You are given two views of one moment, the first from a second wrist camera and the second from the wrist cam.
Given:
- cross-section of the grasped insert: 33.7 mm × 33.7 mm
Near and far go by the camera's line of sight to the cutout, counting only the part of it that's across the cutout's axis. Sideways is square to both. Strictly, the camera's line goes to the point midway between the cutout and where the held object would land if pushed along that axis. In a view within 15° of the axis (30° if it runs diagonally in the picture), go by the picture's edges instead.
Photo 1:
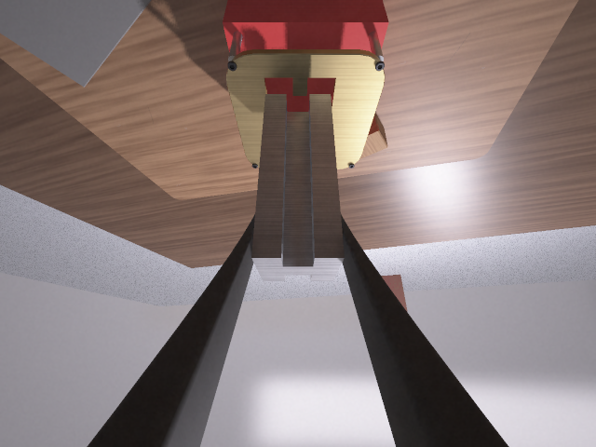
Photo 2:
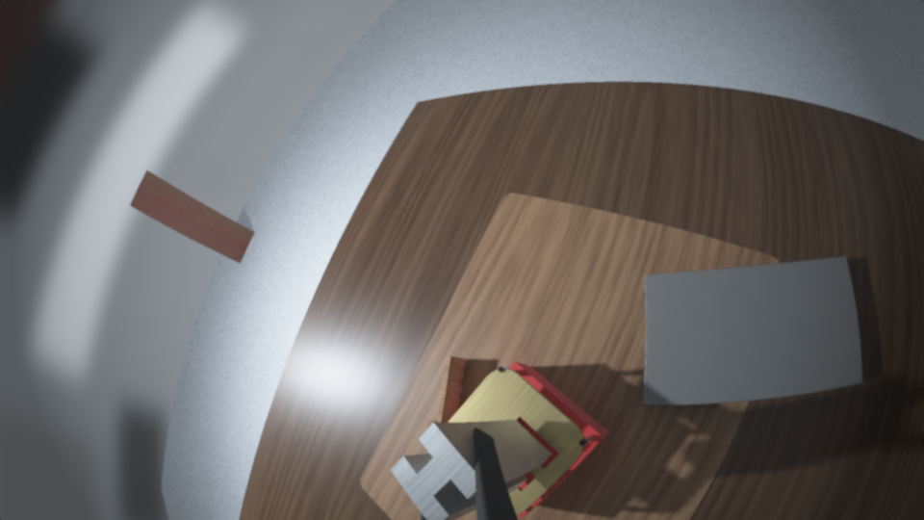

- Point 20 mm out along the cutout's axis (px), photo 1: (300, 133)
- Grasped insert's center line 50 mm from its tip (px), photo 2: (478, 465)
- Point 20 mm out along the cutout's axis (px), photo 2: (508, 458)
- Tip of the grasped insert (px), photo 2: (515, 454)
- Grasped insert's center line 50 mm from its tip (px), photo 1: (297, 193)
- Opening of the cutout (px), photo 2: (520, 454)
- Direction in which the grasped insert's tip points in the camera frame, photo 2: [0.52, 0.39, 0.76]
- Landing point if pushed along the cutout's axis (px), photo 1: (297, 108)
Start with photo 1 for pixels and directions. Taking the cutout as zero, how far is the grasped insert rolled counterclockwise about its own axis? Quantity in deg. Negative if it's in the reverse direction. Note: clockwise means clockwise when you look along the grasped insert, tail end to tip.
0
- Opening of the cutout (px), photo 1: (299, 108)
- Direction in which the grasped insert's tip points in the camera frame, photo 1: [0.00, -0.89, 0.45]
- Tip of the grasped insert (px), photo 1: (297, 120)
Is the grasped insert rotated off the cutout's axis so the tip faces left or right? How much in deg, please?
0 deg
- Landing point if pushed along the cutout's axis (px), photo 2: (521, 453)
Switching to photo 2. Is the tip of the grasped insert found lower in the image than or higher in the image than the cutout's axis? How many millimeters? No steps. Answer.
Higher, 0.7 mm
